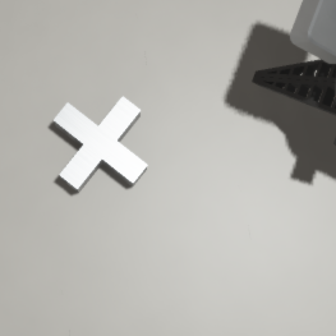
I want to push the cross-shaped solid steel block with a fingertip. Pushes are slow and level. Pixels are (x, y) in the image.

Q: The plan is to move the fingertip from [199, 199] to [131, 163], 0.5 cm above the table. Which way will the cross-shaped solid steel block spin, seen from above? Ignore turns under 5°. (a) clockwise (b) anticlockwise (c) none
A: c
